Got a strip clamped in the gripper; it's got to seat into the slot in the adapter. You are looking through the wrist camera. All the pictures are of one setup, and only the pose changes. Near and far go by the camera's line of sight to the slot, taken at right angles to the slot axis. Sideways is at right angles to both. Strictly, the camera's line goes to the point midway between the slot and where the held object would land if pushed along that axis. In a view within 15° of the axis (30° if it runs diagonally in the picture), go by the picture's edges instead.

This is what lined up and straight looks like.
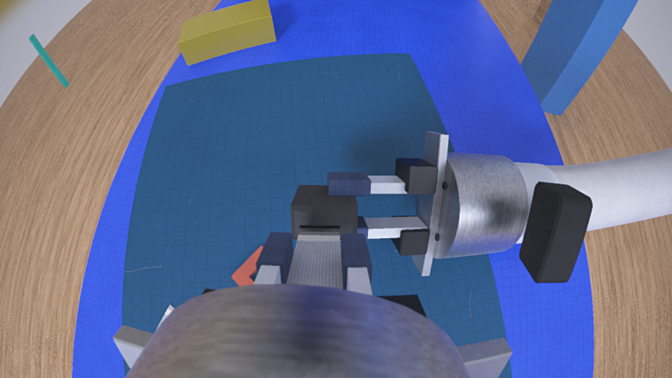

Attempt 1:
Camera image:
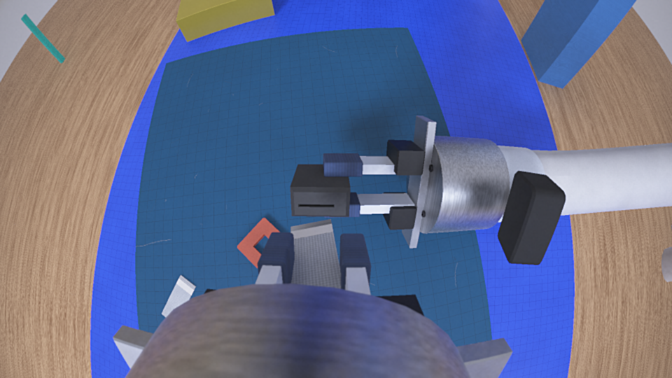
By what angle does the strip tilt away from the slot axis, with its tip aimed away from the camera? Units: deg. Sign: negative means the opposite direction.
-4
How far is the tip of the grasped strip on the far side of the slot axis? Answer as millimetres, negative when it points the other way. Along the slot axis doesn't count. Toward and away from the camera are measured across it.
-5
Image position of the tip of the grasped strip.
[310, 223]

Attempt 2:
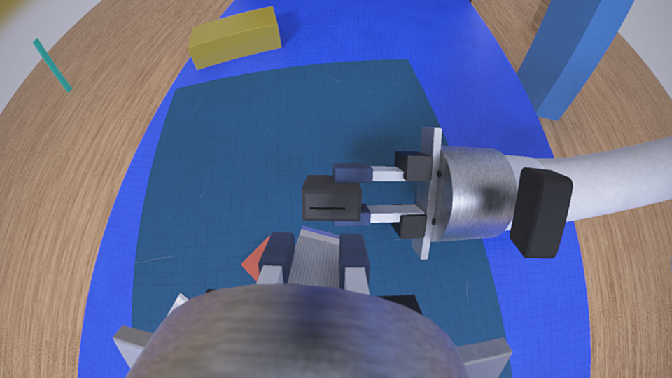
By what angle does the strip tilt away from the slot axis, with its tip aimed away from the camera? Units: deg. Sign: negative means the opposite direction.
-4
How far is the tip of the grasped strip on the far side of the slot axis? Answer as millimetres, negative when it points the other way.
4
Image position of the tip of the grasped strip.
[321, 231]

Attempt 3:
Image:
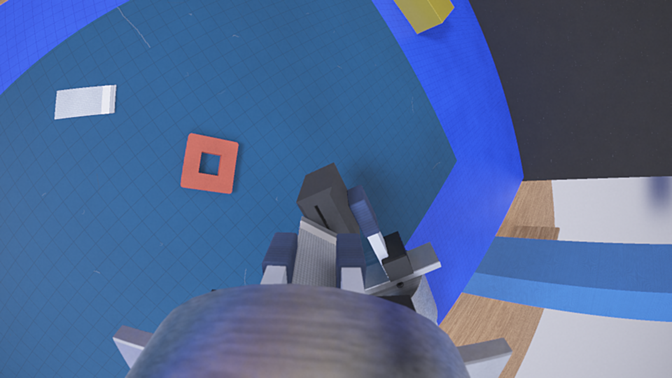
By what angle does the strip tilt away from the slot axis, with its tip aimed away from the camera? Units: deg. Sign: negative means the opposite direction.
-4
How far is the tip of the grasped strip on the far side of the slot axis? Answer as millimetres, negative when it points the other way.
1
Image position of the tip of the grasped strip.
[319, 225]

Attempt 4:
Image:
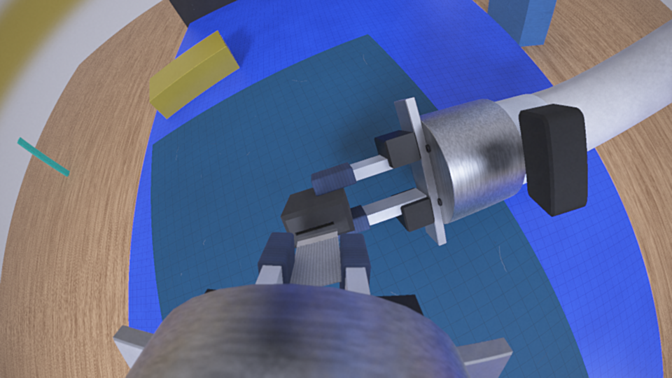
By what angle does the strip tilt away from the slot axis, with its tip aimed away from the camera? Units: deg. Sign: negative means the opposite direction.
1
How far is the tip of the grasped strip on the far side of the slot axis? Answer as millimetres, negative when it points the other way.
0
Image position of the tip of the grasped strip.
[317, 234]

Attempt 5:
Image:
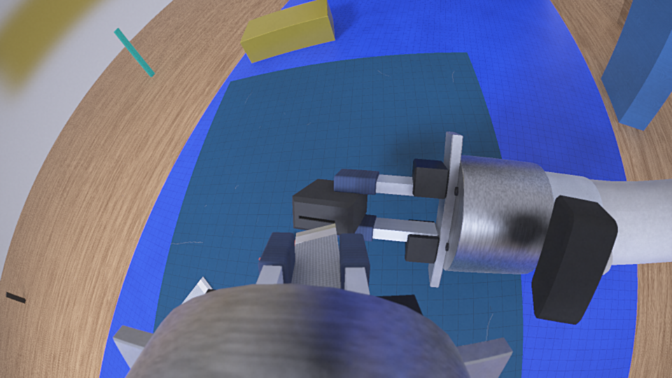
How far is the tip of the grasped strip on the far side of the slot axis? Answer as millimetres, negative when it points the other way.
-3
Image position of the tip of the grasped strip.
[315, 229]

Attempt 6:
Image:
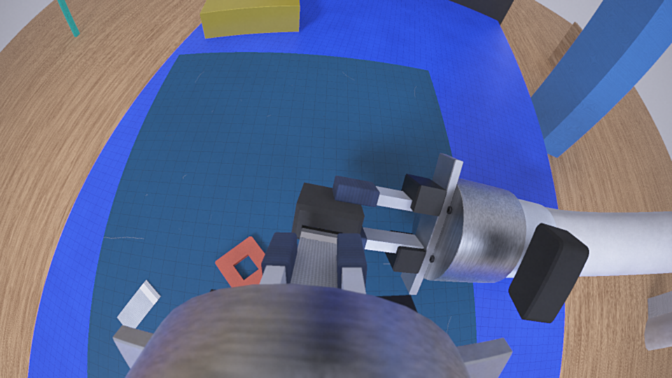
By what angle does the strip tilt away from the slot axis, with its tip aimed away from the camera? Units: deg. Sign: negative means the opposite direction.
0
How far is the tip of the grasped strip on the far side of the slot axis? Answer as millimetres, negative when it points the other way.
0
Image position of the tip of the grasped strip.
[321, 232]

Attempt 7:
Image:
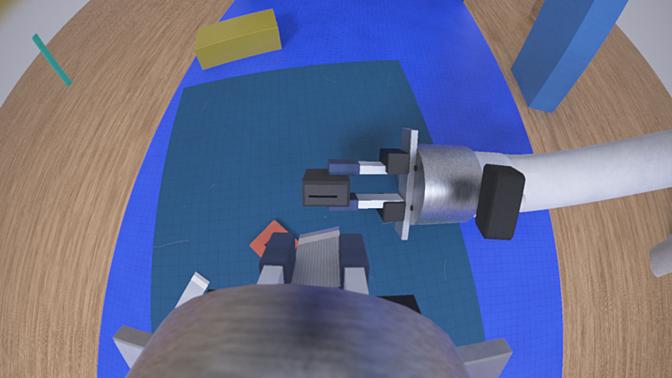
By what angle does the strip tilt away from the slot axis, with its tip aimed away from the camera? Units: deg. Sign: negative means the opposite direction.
-1
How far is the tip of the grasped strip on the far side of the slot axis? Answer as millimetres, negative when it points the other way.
-4
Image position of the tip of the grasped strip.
[319, 231]
